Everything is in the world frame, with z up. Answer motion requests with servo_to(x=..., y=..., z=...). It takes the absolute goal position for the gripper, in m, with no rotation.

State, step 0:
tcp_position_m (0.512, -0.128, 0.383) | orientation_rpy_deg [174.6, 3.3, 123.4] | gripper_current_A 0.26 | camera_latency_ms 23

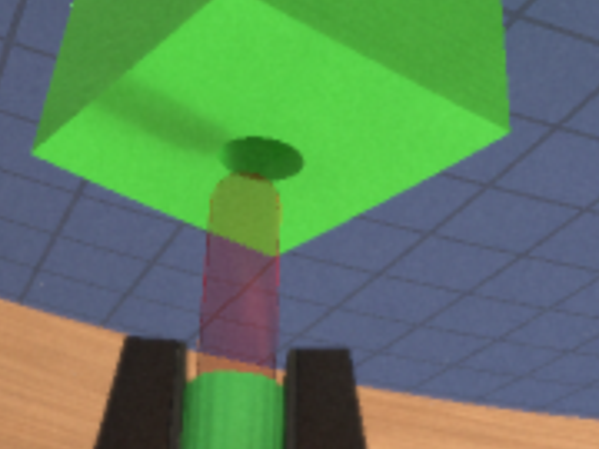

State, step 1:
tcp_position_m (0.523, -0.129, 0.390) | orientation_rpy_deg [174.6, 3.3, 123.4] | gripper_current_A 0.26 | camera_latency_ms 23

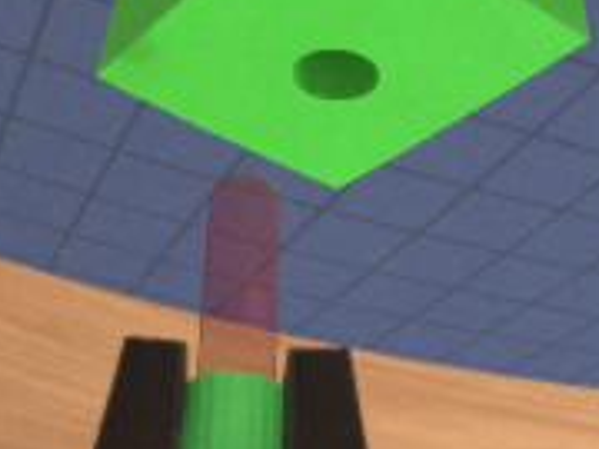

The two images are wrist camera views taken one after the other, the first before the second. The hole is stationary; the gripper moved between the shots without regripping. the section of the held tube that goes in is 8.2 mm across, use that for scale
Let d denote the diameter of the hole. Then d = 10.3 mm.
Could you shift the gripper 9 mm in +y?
servo_to(x=0.523, y=-0.120, z=0.390)

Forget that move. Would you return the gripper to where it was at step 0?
servo_to(x=0.512, y=-0.128, z=0.383)

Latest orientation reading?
[174.6, 3.3, 123.4]
